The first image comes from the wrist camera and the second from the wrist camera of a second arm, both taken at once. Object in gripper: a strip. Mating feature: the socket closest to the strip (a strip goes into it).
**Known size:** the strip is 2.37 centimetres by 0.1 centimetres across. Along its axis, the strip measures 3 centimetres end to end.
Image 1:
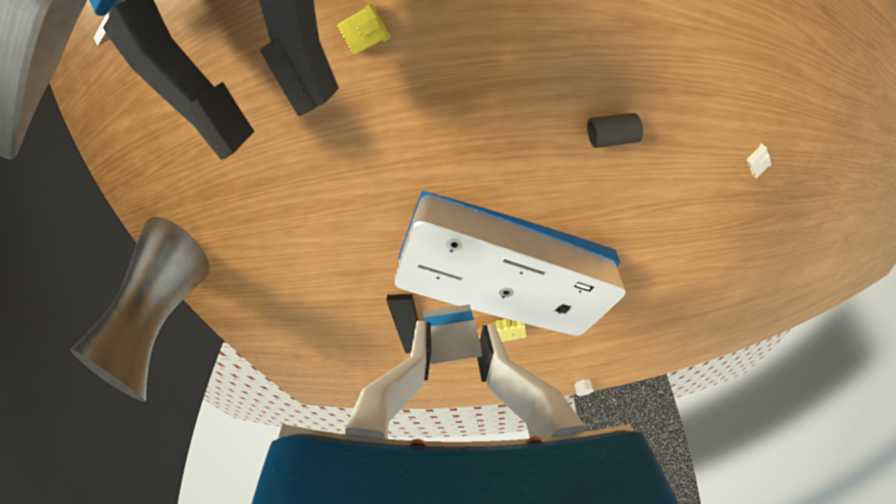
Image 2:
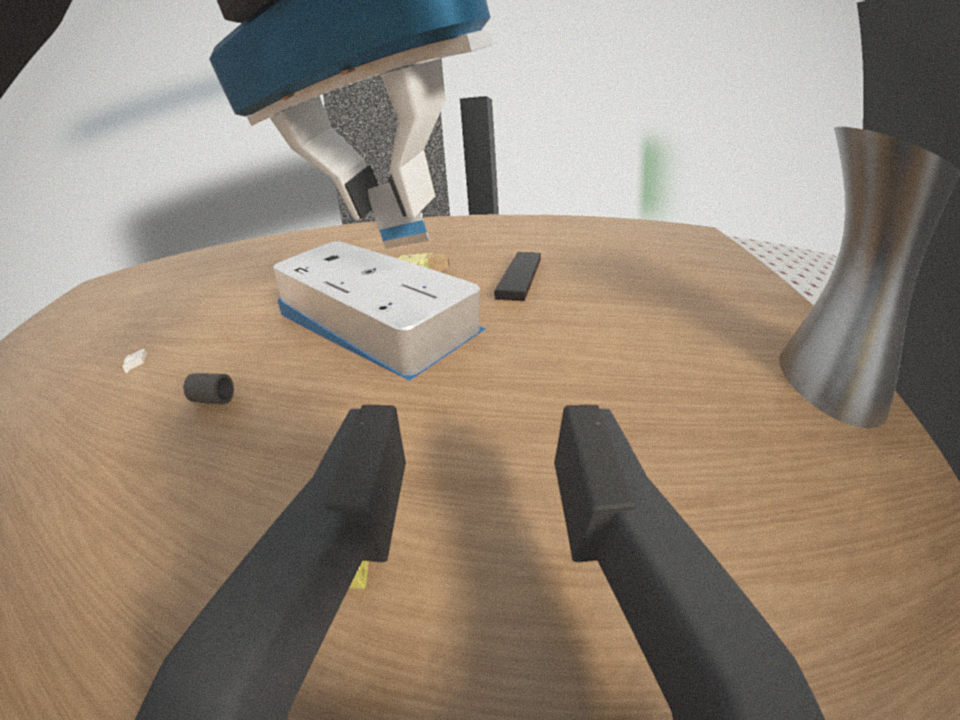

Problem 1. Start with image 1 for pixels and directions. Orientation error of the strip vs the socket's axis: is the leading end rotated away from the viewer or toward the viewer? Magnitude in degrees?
Away, 3°
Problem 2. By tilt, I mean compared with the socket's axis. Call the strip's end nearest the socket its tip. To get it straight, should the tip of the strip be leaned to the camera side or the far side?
Lean it 3° to the camera side.
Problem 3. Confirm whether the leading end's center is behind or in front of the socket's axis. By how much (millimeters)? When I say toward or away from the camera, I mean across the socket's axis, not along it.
Behind, 1.3 mm
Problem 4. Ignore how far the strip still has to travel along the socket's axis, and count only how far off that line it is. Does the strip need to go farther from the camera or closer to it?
Closer to the camera, by 1.3 mm.
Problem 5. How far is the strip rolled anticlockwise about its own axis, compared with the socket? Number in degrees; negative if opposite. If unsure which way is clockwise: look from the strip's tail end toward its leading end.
21
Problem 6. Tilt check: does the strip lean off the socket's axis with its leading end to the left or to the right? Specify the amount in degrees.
Left, 14°
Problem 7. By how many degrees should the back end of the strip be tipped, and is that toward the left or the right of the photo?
14°, toward the left.
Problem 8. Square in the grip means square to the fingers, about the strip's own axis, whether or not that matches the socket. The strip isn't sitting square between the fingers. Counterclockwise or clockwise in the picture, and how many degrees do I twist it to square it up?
Clockwise, 9°
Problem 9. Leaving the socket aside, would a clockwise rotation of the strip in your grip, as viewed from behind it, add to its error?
No
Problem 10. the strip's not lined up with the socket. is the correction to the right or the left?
to the left
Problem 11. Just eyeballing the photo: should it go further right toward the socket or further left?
It should go further left.
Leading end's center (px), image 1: (446, 308)
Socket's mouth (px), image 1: (440, 272)
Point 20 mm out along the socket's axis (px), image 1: (436, 301)
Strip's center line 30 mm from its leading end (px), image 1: (457, 360)
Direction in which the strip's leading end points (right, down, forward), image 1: [-0.17, -0.64, 0.75]
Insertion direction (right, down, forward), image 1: [0.08, -0.66, 0.74]
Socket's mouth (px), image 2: (418, 290)
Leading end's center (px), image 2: (406, 244)
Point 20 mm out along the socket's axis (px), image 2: (415, 251)
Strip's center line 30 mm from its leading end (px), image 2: (387, 183)
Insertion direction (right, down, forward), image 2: [-0.01, 0.80, 0.59]
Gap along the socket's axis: 22.2 mm
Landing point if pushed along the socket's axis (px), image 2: (410, 287)
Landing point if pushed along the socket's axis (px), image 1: (450, 275)
